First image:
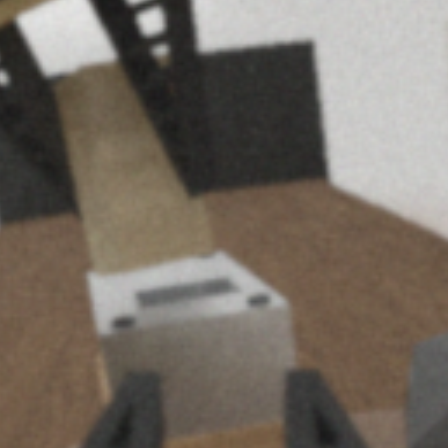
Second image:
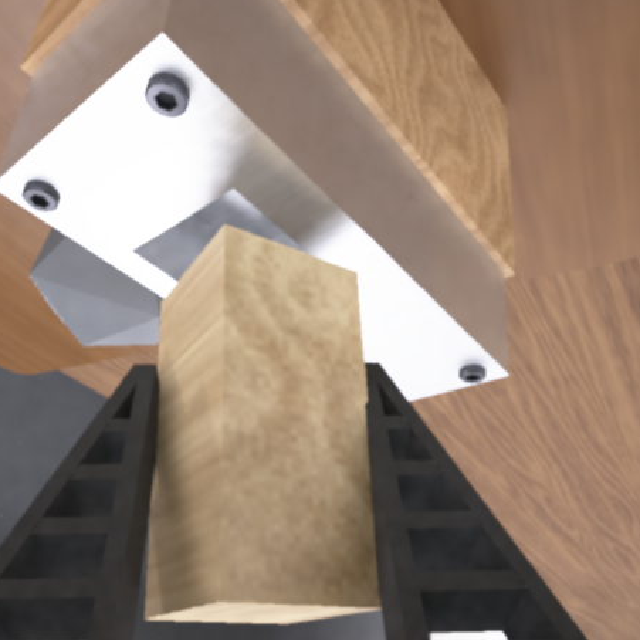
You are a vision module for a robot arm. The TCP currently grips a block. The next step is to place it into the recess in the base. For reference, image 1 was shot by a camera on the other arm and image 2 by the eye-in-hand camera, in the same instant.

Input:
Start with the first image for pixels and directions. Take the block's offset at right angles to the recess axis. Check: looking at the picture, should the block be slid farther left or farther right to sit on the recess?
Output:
Farther right
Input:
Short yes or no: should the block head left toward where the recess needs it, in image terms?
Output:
No
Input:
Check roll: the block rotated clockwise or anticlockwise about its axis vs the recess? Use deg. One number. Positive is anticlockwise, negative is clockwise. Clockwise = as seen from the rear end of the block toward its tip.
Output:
17
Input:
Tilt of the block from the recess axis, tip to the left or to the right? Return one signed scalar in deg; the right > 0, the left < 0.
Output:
4
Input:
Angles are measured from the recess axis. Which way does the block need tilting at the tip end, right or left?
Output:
Left
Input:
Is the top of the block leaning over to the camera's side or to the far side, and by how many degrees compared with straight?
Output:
To the far side, 6 degrees.
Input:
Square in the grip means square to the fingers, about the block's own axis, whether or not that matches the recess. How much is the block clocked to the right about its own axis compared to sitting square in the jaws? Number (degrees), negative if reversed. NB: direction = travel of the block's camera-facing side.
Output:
-30
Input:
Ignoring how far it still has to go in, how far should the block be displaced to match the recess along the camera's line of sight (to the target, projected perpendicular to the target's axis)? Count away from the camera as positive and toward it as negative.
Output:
+0.8 mm
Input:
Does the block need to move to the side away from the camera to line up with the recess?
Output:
Yes
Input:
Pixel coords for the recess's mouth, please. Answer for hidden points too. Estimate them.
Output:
[185, 291]
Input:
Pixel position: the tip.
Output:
[153, 265]
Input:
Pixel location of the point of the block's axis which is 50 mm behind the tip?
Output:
[111, 69]
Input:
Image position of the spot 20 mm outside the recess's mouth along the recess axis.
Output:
[174, 212]
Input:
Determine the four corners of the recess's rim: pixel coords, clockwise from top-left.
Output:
[132, 291], [227, 276], [244, 291], [139, 308]
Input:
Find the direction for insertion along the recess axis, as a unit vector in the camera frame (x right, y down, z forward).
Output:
[0.12, 0.93, 0.35]
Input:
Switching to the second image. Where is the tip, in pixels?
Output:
[256, 287]
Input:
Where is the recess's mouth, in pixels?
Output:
[233, 263]
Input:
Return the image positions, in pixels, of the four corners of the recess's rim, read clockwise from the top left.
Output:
[130, 250], [233, 188], [335, 276], [232, 320]
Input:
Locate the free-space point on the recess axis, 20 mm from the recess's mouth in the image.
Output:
[216, 366]
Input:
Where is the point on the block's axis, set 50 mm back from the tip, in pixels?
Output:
[259, 613]
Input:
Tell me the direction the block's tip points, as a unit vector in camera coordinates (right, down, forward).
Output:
[-0.02, -0.93, 0.37]
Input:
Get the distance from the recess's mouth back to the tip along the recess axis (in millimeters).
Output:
7.7 mm
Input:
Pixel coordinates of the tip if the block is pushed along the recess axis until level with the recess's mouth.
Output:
[261, 248]
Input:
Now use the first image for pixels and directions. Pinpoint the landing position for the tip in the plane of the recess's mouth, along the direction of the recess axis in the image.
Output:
[158, 296]
